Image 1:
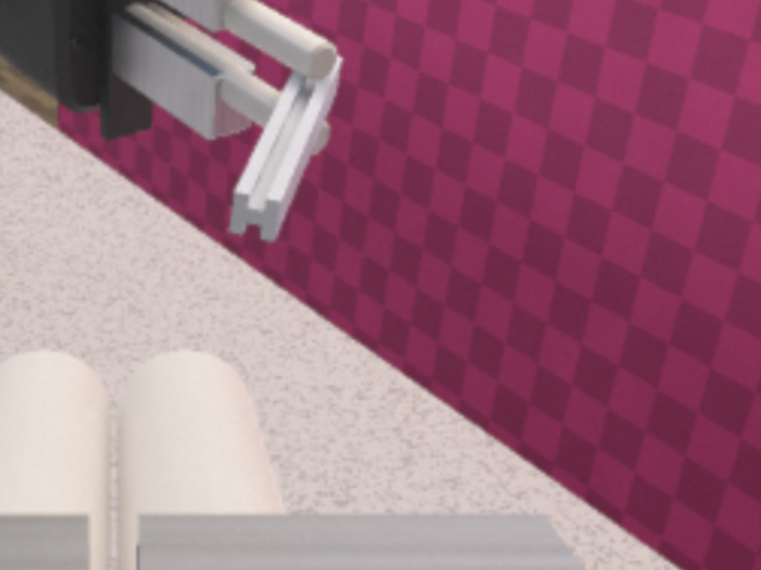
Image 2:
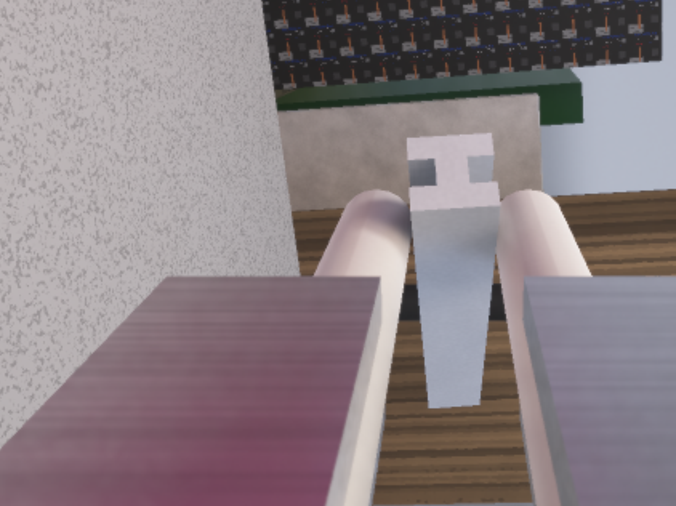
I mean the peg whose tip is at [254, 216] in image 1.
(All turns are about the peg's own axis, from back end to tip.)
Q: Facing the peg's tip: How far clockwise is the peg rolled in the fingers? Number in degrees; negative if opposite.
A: 4
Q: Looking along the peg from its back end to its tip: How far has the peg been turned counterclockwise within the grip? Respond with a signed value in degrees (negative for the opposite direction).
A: 4
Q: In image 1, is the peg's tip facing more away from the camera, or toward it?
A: Toward
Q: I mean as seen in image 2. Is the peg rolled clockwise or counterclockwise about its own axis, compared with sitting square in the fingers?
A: Counterclockwise
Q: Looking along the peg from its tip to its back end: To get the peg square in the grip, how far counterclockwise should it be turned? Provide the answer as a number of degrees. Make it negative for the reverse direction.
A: 4
